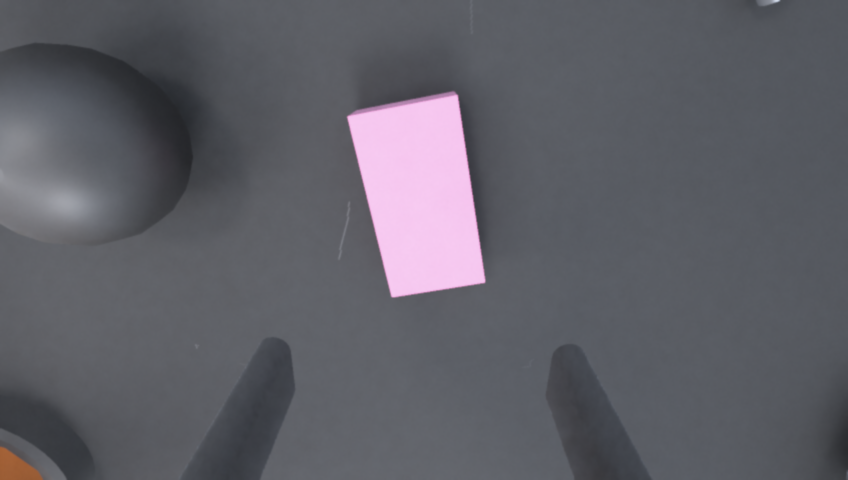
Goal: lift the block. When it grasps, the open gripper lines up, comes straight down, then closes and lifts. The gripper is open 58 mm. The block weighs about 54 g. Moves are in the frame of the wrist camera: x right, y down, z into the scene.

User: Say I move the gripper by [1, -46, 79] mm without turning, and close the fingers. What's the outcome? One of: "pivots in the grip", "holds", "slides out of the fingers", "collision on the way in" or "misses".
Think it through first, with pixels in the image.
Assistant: Open fingertips: [354, 200] and [495, 203]
Their height above the table: 7 mm
Way in: clear.
The fingers overlap it by 13 mm from their tips.
Width at the pads: 41 mm
Once gripped, the pads press on it about 10° from head-on.
Weight: about 54 g
Center of mass: [421, 197], 2 mm horizontally from the middle of where it's gripped
The pads can hold that.
Answer: holds

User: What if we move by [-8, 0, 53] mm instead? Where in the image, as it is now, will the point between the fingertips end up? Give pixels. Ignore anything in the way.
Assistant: [399, 325]

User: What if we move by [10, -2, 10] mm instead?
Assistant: [459, 353]

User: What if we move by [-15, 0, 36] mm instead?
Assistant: [374, 337]

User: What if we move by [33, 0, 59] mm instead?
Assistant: [511, 322]
